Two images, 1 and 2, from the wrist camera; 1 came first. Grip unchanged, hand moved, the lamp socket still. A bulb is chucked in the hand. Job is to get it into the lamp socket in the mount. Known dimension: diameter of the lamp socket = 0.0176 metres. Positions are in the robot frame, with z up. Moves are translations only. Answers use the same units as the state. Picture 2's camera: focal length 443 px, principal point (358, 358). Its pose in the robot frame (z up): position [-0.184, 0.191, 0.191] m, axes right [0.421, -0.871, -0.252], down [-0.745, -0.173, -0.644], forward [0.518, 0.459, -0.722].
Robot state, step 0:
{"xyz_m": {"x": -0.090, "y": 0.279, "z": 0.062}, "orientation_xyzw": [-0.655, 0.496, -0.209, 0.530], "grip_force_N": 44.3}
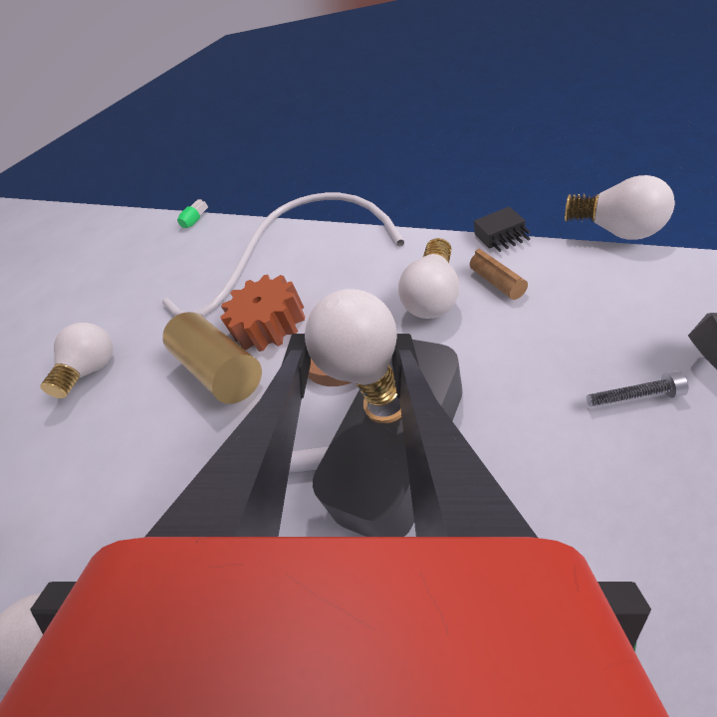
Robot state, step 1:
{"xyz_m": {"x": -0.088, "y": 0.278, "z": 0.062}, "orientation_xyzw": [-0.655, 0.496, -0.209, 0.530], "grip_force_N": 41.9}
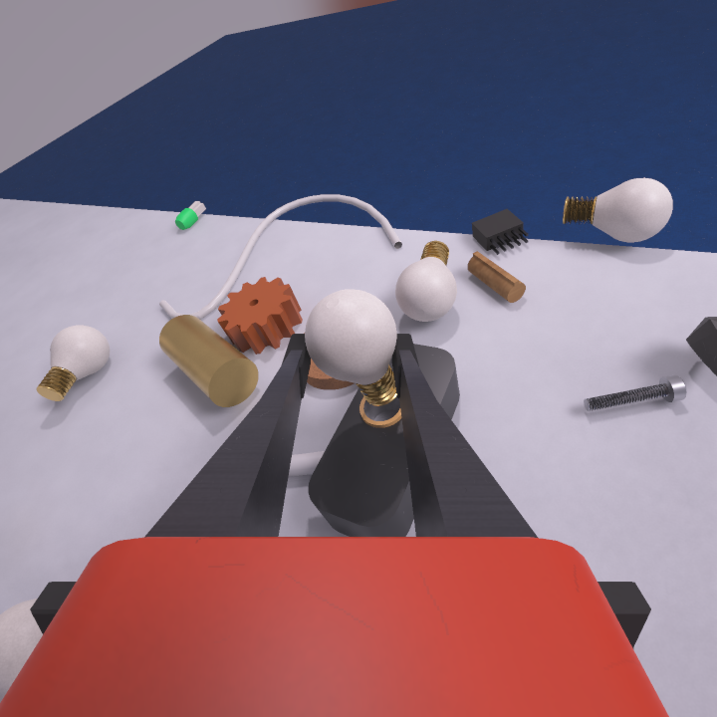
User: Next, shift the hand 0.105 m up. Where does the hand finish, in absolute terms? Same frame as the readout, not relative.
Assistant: {"x": -0.088, "y": 0.278, "z": 0.167}
